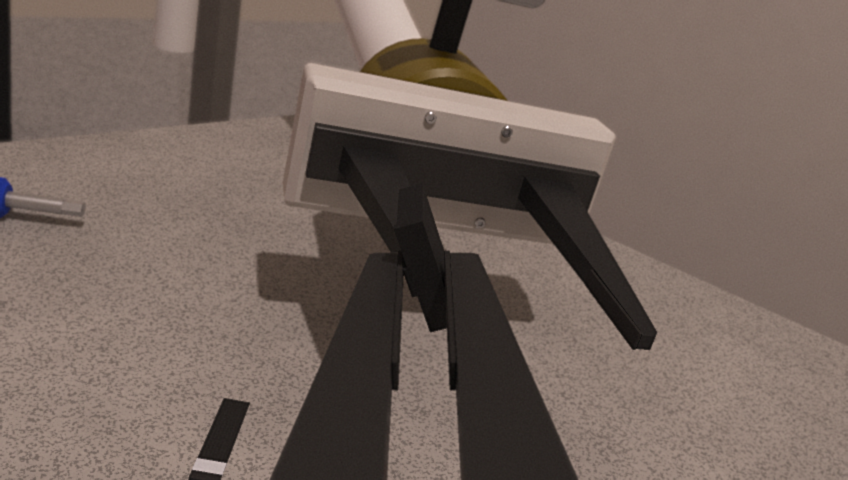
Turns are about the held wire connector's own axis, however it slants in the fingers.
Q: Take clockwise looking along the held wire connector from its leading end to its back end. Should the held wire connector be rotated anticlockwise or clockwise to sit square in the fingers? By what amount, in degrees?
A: Anticlockwise, 17°
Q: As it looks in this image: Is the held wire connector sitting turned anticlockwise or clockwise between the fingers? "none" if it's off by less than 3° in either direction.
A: Anticlockwise
